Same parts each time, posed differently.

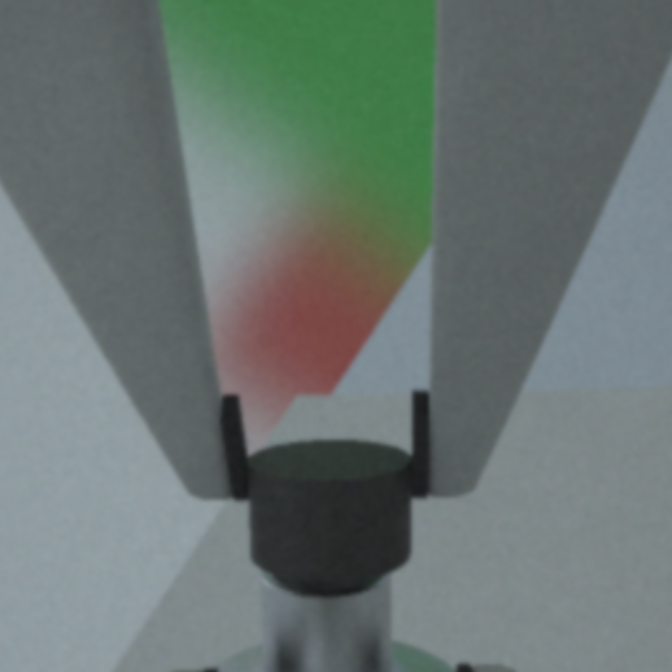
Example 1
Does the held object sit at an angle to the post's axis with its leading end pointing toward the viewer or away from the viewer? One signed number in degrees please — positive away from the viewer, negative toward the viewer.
-3

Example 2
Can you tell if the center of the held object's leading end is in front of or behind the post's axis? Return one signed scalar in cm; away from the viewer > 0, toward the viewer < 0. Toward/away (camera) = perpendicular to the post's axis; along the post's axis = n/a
-0.39
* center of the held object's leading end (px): [330, 555]
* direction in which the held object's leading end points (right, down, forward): [0.03, 0.96, 0.28]

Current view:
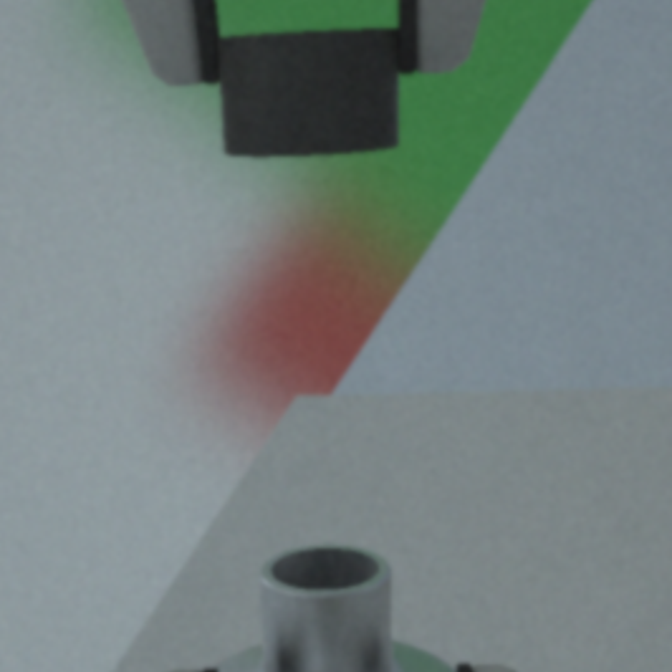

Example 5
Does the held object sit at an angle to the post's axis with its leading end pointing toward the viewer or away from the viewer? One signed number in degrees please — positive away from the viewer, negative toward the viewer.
0

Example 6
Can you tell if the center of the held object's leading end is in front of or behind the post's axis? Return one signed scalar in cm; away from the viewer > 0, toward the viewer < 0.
0.00
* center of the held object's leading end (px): [311, 150]
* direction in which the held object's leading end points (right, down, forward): [0.05, 0.94, 0.33]

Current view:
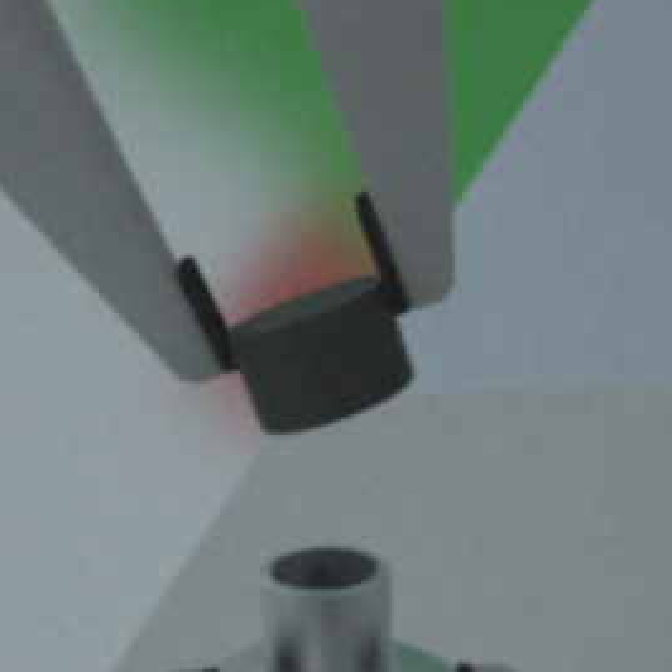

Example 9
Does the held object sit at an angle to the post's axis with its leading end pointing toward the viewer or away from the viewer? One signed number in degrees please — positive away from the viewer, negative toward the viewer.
-1

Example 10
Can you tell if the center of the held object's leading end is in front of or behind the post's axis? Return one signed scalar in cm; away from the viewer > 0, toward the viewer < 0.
+0.06
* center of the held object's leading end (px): [337, 401]
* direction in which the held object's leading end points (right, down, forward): [0.35, 0.90, 0.28]

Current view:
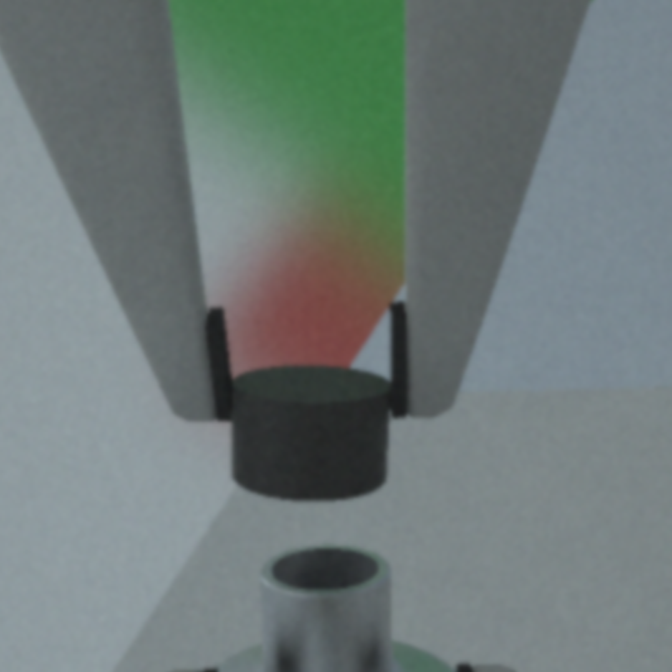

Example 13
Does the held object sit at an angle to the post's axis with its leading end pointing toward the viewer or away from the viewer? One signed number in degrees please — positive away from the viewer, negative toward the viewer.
-1

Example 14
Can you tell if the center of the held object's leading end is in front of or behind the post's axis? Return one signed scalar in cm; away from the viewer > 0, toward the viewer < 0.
+0.49
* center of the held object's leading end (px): [309, 477]
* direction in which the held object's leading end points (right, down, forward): [-0.01, 0.95, 0.32]

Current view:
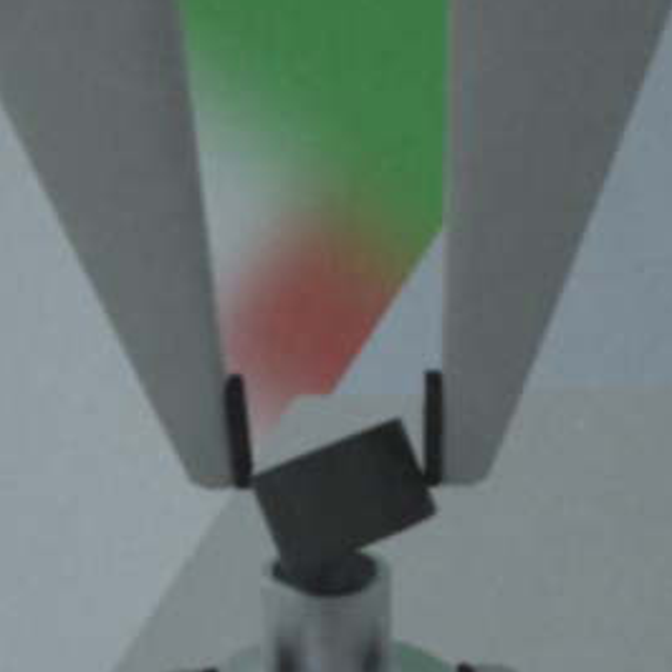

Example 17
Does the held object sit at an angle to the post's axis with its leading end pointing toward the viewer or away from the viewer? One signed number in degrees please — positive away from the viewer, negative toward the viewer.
-18

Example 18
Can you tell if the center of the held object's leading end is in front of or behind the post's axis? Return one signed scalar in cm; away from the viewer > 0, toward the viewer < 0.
-0.62
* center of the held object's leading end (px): [361, 542]
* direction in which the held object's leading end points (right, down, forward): [0.37, 0.93, 0.00]

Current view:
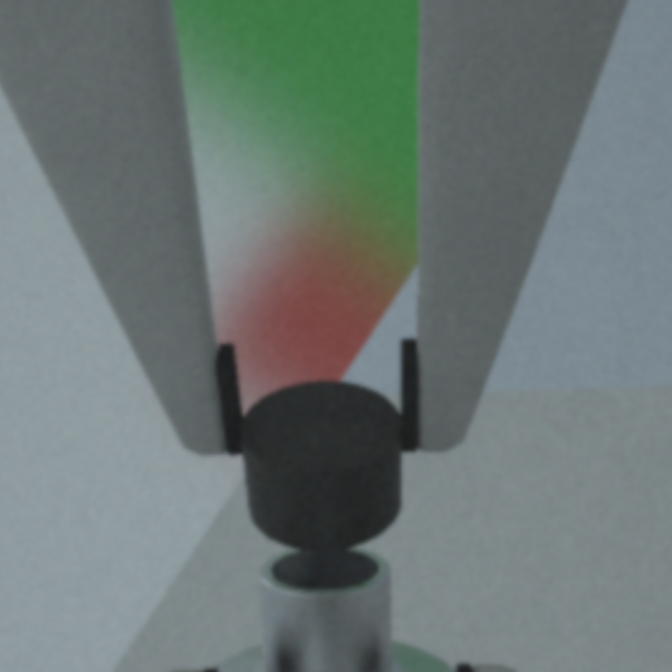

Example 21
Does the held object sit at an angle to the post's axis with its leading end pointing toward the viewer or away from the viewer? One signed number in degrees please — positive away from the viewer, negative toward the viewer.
+19

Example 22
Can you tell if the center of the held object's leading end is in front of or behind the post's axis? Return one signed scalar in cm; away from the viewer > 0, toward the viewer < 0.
+0.57
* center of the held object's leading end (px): [324, 503]
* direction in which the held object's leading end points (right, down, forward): [0.08, 0.79, 0.61]

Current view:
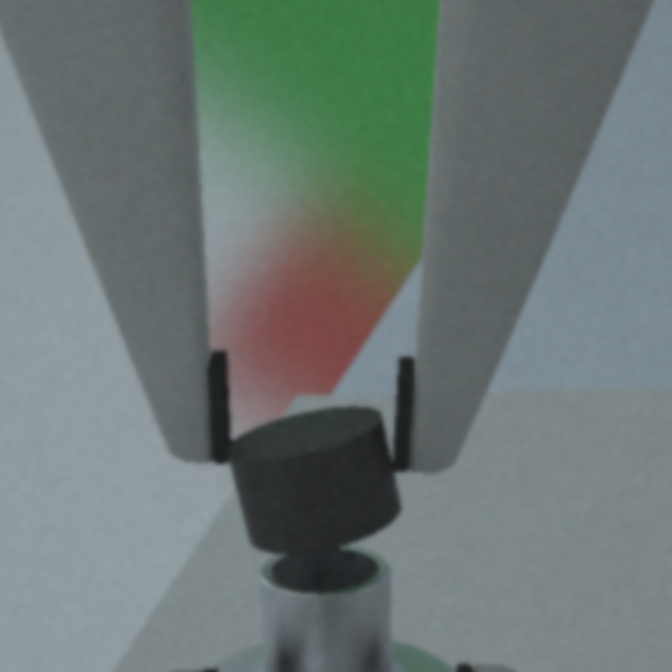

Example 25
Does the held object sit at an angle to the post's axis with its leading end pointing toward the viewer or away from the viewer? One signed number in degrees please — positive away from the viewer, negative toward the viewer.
-1

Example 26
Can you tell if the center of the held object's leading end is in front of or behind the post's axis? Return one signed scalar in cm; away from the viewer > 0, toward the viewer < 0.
+0.20
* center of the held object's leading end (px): [325, 523]
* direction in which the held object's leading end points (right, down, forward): [0.23, 0.93, 0.29]

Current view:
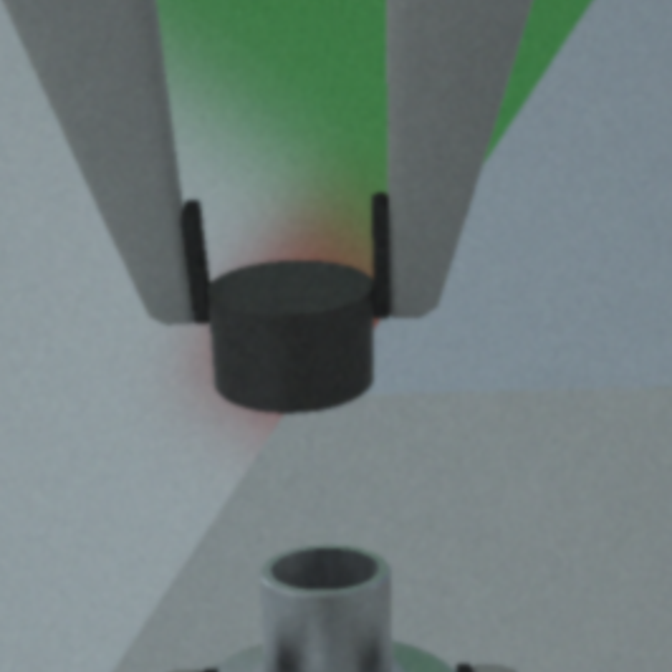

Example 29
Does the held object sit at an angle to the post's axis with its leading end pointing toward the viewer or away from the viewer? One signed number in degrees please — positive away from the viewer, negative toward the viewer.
+9

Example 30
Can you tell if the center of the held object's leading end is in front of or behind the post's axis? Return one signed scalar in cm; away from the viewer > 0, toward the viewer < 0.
+0.48
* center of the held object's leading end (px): [293, 381]
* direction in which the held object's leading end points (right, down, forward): [0.05, 0.88, 0.48]
